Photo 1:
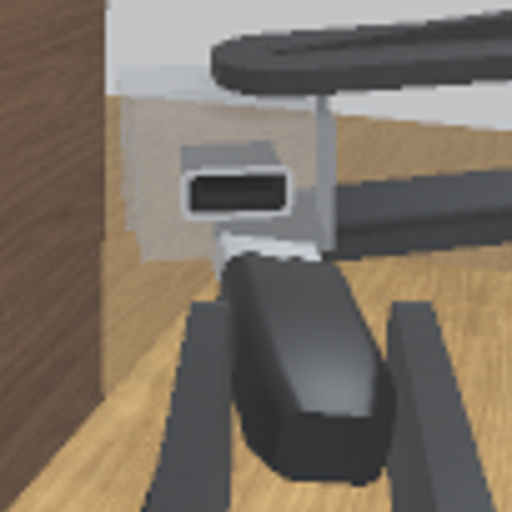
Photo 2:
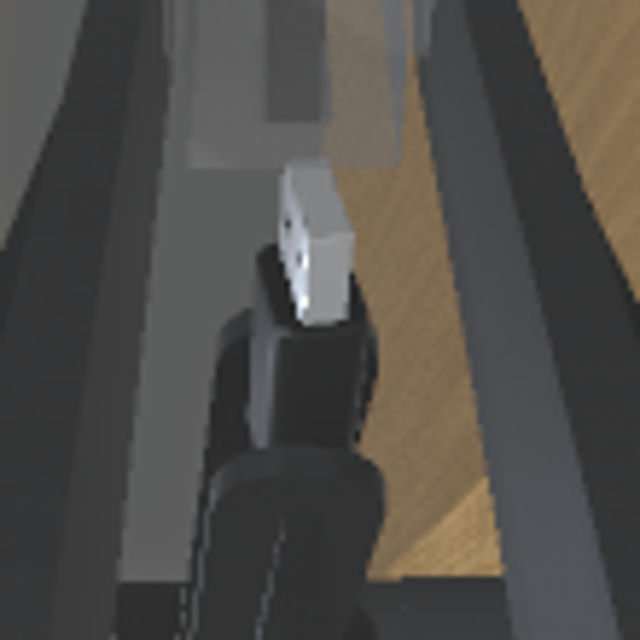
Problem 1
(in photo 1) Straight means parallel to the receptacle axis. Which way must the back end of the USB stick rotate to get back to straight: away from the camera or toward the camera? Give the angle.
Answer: Away from the camera, 2°
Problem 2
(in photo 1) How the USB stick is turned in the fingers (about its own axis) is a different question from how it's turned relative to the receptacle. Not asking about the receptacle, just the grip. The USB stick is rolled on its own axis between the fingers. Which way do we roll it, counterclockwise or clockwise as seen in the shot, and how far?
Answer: Counterclockwise, 11°
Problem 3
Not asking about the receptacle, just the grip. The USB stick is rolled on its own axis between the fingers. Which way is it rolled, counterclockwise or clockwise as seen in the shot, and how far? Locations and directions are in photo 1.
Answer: Clockwise, 11°
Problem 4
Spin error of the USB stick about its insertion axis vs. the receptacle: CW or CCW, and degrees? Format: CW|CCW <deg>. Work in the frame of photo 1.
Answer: CW 11
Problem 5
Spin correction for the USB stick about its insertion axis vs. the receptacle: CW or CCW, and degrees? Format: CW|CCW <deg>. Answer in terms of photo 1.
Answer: CCW 11
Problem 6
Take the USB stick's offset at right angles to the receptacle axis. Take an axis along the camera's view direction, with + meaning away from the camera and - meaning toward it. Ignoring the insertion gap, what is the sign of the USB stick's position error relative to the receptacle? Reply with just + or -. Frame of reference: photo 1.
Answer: +
